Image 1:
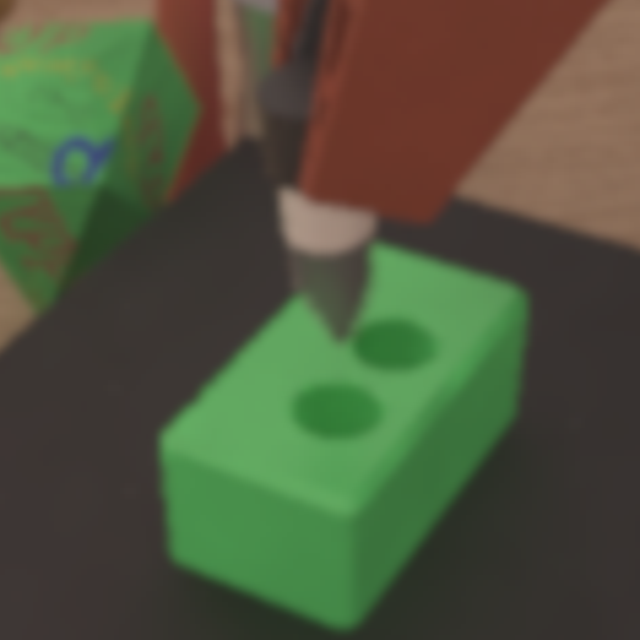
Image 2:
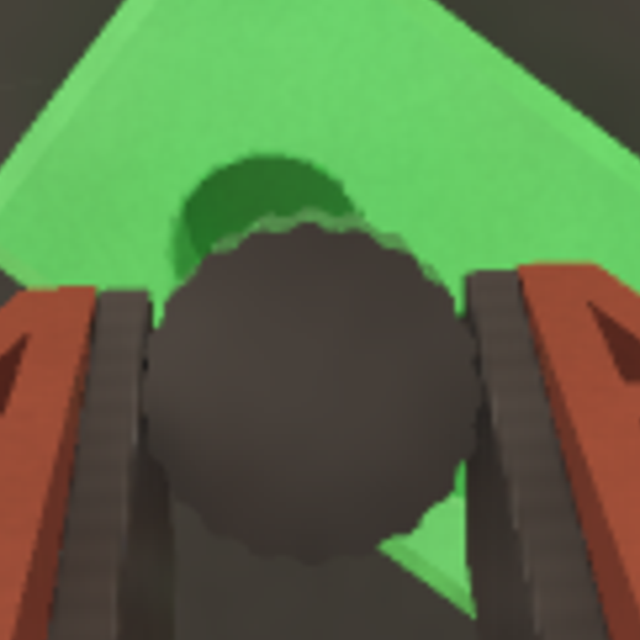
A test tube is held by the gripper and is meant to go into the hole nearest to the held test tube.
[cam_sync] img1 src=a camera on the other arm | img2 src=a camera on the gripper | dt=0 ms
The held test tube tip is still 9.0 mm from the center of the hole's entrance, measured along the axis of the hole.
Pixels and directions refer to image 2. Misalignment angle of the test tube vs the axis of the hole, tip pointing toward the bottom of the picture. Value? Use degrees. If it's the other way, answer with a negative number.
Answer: 6
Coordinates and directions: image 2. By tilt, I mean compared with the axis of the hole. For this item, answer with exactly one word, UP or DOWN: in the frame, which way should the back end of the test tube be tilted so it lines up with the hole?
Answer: DOWN
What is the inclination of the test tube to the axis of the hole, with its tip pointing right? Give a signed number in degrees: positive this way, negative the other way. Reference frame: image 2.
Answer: 1
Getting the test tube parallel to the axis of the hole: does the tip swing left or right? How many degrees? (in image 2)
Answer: 1° left
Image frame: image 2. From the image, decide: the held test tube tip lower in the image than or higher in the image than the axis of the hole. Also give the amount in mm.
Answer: 1.0 mm lower
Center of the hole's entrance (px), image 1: (337, 408)
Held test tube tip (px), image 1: (342, 341)
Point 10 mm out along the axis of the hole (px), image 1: (338, 349)
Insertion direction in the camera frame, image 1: [0.02, 0.70, 0.72]
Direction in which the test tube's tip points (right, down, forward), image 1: [0.13, 0.67, 0.74]
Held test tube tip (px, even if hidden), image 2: (317, 298)
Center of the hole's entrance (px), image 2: (268, 253)
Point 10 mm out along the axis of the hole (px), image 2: (267, 284)
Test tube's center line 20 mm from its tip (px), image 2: (314, 339)
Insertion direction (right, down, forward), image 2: [0.03, -0.17, 0.98]
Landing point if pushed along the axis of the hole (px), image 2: (315, 269)
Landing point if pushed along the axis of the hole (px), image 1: (342, 394)
